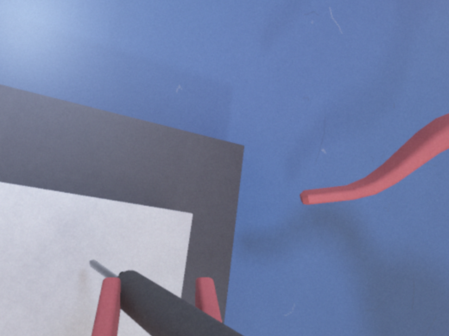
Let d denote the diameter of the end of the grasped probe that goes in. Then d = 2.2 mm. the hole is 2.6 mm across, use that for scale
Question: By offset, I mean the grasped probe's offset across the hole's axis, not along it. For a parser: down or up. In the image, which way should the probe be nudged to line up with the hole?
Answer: down

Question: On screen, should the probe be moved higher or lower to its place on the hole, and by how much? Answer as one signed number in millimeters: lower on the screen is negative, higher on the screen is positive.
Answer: -7.6 mm

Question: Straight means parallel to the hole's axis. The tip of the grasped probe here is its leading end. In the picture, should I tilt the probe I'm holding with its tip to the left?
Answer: No

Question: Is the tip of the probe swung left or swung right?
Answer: It's swung left.

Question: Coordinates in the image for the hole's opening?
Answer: (122, 275)

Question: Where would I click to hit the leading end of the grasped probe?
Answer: (89, 260)

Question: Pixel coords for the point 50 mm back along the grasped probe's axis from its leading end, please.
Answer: (171, 320)

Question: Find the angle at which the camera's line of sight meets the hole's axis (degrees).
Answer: 24°

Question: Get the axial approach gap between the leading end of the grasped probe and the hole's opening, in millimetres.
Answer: 8.1 mm

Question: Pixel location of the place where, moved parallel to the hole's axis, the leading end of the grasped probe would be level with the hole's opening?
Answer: (83, 255)
